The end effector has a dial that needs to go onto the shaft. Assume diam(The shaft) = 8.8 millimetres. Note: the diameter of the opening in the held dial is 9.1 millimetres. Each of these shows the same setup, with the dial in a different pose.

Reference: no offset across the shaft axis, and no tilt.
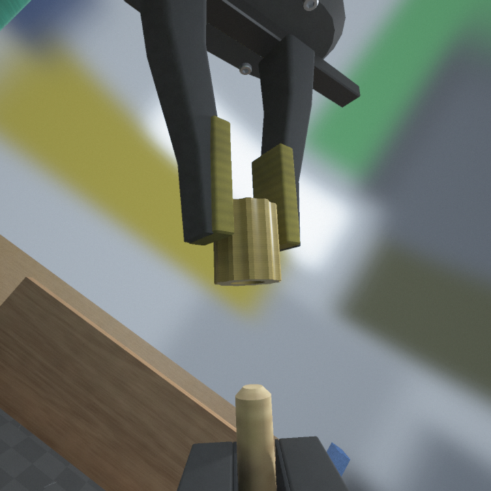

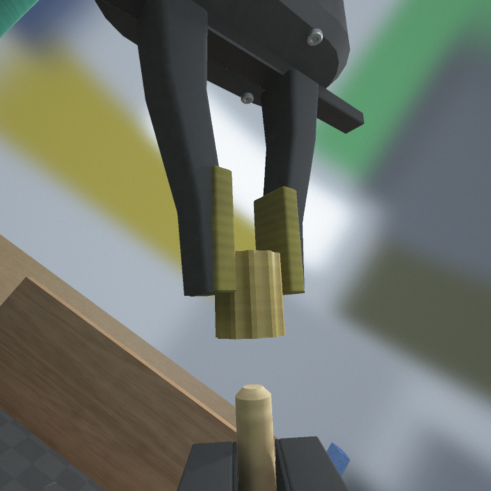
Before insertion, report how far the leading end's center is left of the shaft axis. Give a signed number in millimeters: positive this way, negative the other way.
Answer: 0
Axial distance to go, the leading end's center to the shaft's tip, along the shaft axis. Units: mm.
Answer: 12 mm

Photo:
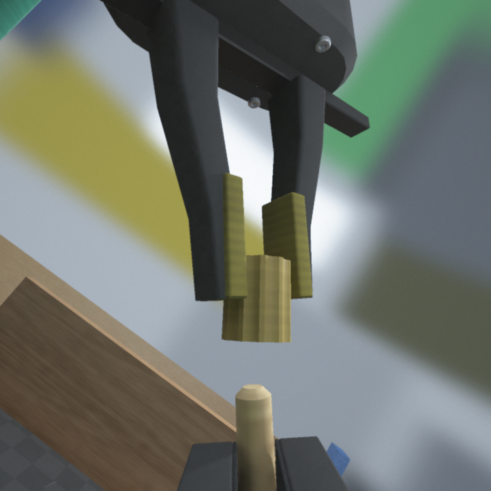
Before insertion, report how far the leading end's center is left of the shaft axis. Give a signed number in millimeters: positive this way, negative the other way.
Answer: -1
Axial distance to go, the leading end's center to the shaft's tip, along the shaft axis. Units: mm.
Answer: 11 mm

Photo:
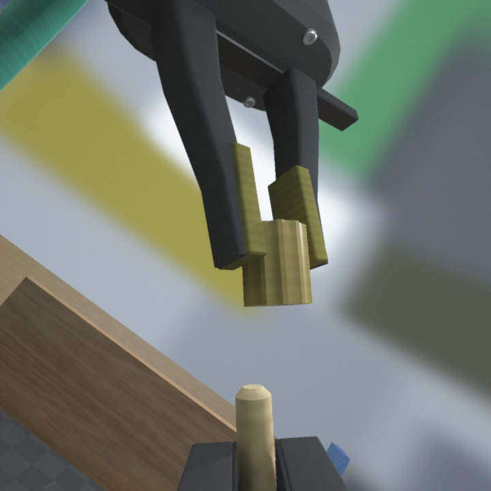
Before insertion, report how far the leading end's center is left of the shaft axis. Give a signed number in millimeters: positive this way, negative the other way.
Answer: -8
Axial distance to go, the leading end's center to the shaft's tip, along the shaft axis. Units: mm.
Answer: 19 mm

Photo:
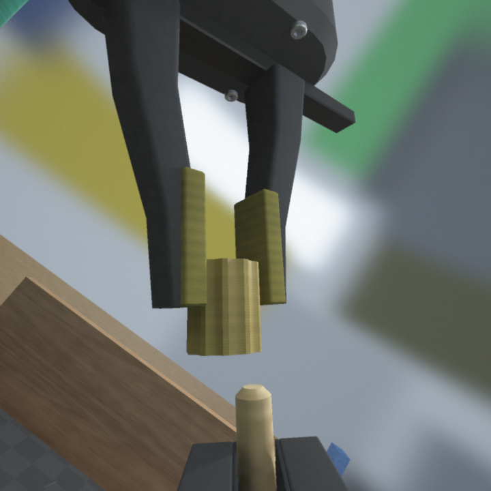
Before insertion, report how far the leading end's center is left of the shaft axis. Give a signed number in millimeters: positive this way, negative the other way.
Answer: +6
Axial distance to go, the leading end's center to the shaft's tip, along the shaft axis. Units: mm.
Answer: 9 mm
